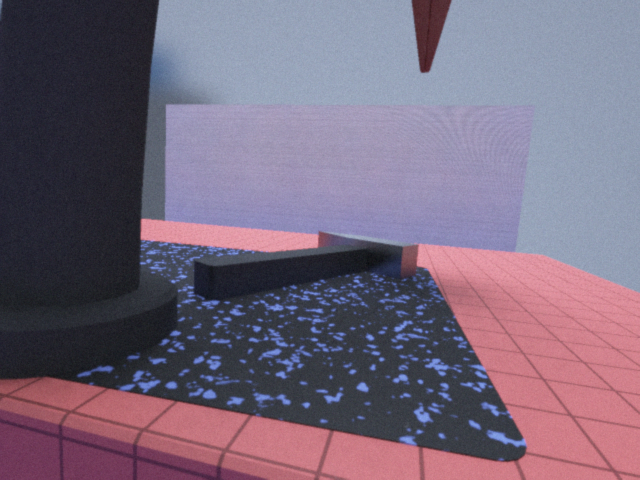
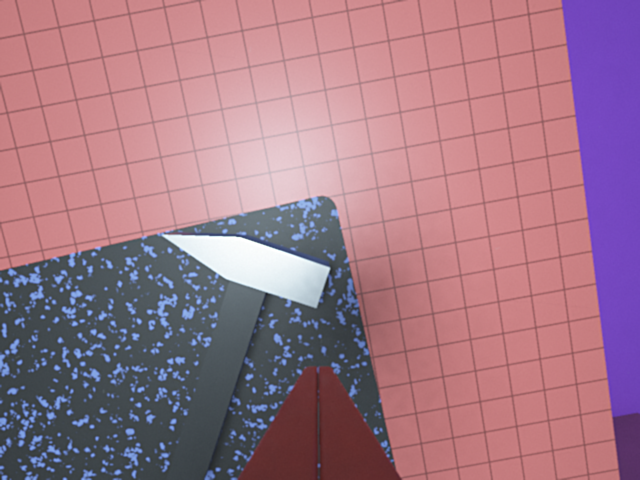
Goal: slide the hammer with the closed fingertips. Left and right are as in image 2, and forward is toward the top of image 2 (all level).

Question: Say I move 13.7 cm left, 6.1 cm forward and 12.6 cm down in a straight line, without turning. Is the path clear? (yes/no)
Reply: yes
